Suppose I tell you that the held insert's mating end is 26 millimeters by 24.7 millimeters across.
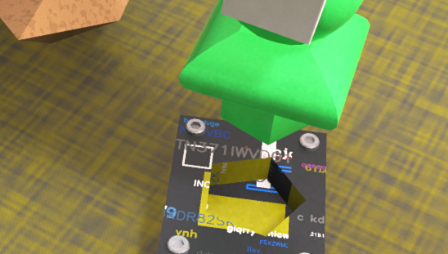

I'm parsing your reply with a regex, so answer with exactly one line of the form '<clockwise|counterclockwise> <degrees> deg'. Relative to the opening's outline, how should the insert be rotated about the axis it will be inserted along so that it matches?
counterclockwise 12.8 deg
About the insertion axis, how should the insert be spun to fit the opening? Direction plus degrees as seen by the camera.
CCW 12.8°
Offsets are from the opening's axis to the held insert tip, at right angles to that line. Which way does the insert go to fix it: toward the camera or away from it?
Toward the camera, 5.7 mm.
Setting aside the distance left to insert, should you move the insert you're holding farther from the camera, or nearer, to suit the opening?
Nearer
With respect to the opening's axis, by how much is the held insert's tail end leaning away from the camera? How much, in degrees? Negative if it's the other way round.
0.0
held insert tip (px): (266, 110)
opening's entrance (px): (252, 193)
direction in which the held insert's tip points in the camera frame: [-0.03, 0.68, 0.74]
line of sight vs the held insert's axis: 44.3°
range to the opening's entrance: 28.0 cm
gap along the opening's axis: 2.99 cm
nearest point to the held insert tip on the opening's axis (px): (265, 125)
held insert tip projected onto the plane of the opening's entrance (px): (253, 178)
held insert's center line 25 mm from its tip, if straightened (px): (278, 44)
